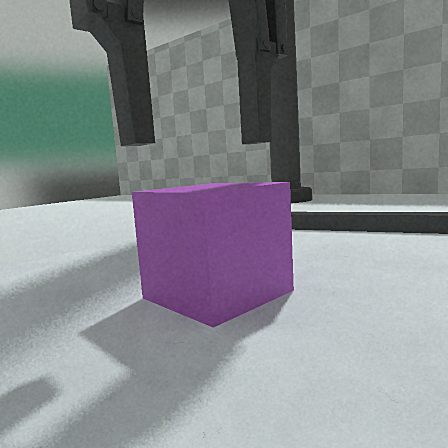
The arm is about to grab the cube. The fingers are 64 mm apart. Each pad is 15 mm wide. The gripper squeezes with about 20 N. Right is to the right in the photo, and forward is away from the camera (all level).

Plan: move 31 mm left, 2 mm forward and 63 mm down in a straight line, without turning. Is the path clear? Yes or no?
No
